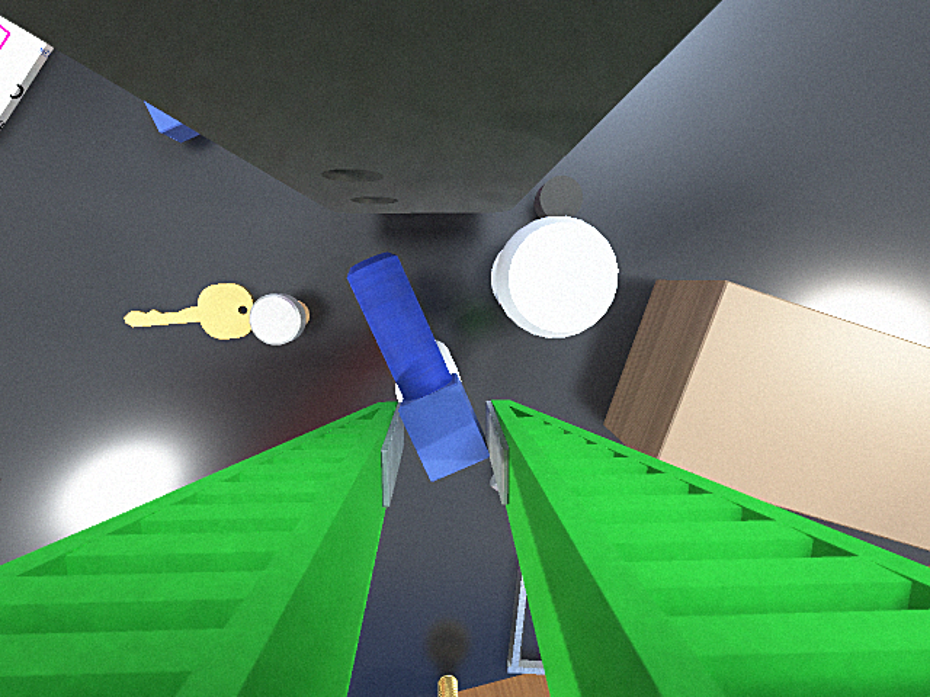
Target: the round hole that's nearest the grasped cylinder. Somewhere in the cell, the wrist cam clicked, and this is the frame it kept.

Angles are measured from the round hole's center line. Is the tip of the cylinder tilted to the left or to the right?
The tip is tilted to the left.
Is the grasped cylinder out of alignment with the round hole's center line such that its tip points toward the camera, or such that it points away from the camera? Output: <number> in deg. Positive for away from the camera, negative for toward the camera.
5
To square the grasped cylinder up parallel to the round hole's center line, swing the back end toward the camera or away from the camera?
away
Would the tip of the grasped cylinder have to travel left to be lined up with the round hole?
yes
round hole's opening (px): [352, 175]
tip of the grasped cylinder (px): [369, 260]
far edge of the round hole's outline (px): [353, 182]
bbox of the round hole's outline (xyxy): [321, 168, 383, 182]
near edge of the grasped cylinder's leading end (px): [368, 258]
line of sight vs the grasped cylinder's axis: 84°
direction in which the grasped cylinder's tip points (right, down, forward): [-0.40, -0.91, -0.13]
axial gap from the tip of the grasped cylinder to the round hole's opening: 17.6 mm
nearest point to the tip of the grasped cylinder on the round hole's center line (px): [356, 260]
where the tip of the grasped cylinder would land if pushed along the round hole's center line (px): [366, 177]
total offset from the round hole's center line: 3.2 mm
